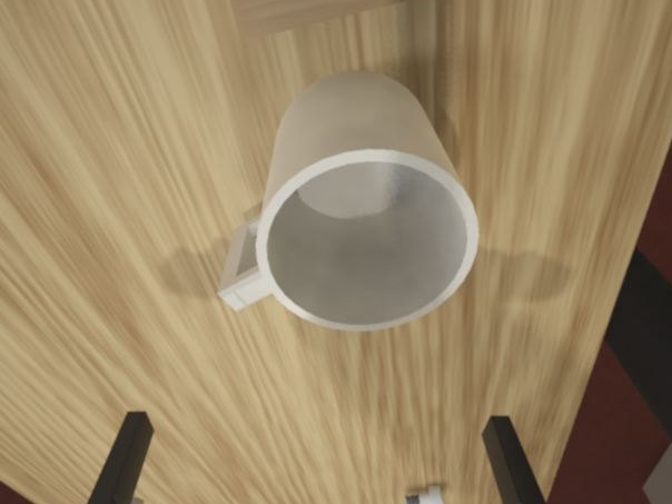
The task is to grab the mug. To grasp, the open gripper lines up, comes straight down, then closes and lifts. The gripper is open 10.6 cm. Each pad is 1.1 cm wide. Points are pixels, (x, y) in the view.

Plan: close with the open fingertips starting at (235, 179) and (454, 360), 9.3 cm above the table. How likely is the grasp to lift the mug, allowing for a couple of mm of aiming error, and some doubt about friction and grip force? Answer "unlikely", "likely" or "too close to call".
unlikely
